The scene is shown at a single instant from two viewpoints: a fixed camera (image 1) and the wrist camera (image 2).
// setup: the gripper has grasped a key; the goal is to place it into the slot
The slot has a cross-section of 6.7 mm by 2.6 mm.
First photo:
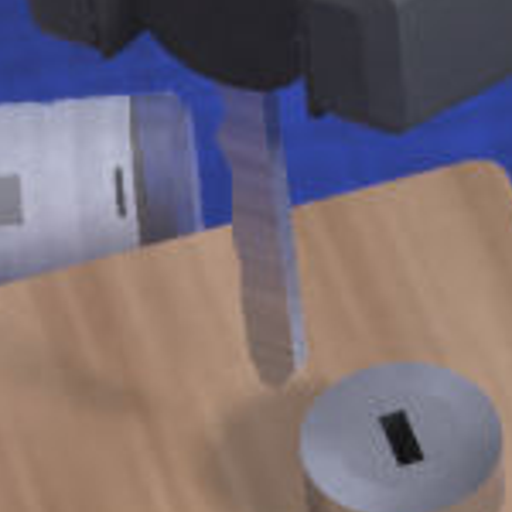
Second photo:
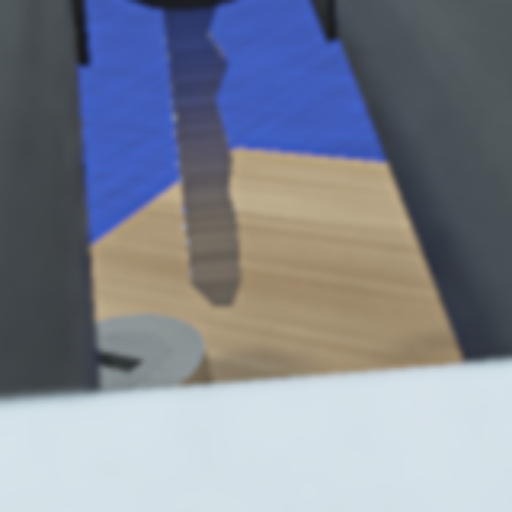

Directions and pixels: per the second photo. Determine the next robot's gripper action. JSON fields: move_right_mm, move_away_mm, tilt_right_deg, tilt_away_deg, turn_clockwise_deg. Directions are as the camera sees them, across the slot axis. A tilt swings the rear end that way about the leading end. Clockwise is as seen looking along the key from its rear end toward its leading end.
{"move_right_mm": -12.6, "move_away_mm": -1.0, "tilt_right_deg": -7, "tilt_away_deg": 9, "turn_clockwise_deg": 41}
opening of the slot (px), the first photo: [401, 438]
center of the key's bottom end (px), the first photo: [277, 380]
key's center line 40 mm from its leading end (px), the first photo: [231, 19]
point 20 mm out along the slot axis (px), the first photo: [390, 296]
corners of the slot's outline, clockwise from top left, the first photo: [377, 417], [403, 409], [425, 460], [399, 467]
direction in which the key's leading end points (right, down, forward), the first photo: [0.04, 0.77, 0.64]
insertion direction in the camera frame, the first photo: [0.00, 0.63, 0.78]
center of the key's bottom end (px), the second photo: [222, 300]
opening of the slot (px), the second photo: [113, 361]
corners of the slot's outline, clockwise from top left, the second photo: [81, 362], [97, 349], [145, 360], [129, 373]
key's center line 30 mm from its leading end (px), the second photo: [197, 40]
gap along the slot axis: 3.2 mm
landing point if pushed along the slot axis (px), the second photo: [229, 329]
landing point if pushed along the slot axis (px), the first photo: [280, 402]
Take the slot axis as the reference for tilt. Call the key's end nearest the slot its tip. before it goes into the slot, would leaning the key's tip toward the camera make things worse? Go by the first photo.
yes
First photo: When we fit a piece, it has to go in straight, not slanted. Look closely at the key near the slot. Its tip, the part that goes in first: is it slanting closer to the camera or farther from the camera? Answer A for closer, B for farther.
A
